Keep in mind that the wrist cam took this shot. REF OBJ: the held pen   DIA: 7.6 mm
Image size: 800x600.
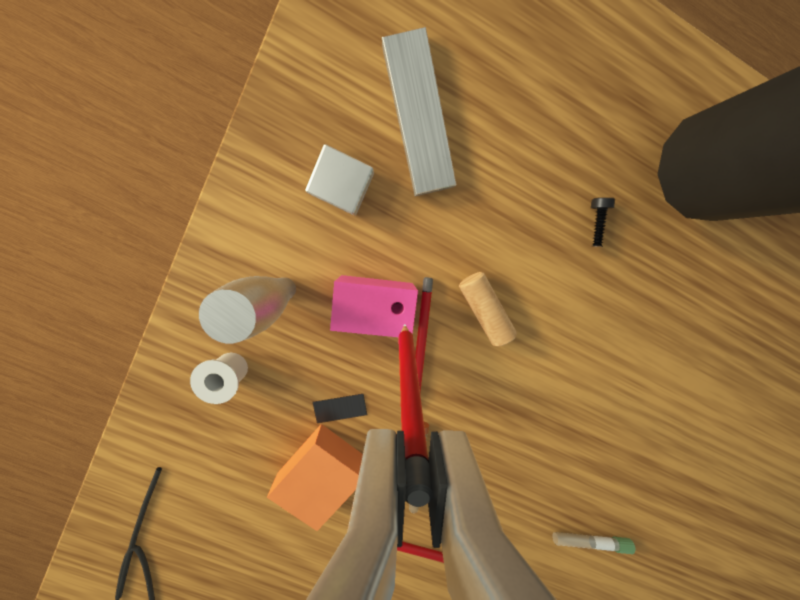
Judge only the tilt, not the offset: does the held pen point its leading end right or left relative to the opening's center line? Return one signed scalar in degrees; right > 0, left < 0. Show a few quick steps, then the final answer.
Leading end at [404, 324]
50 mm back along its center line: [408, 371]
If it were straight, that would be at [412, 354]
The difference has a component of 4.1 px left
At about 2.36 px/mm, that's 4.1 / 2.36 = 1.7 mm
Its back end leans asin(1.7 / 50) = 2° that way, so its leading end points right
Answer: +2
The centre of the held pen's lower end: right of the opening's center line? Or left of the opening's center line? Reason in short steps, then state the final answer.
Leading end at [404, 324], opening at [397, 308]
Gap along the axis ≈ 32.7 mm
Pushed straight in, it lands at [401, 312]
Its miss has a component of 3.9 px right
Scale that way ≈ 1.51 px/mm
Offset = 3.9 / 1.51 = 2.6 mm
Answer: Right
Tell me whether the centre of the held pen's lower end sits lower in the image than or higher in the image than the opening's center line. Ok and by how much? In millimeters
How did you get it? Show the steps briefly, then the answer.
Leading end at [404, 324], opening at [397, 308]
Gap along the axis ≈ 32.7 mm
Pushed straight in, it lands at [401, 312]
Its miss has a component of 4.1 px down in the image
Scale that way ≈ 1.47 px/mm
Offset = 4.1 / 1.47 = 2.8 mm
Answer: Lower, 2.8 mm
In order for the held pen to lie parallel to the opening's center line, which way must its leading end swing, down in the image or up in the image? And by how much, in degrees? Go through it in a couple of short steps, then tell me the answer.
Leading end at [404, 324]
50 mm back along its center line: [408, 371]
If it were straight, that would be at [412, 354]
The difference has a component of 17.3 px down in the image
At about 2.25 px/mm, that's 17.3 / 2.25 = 7.7 mm
Its back end leans asin(7.7 / 50) = 9° that way, so its leading end points up in the image
Answer: Down, 9°
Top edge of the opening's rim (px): [397, 302]
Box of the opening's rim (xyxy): [391, 302, 404, 314]
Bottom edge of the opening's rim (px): [397, 314]
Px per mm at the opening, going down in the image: 1.5
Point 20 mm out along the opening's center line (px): [399, 315]
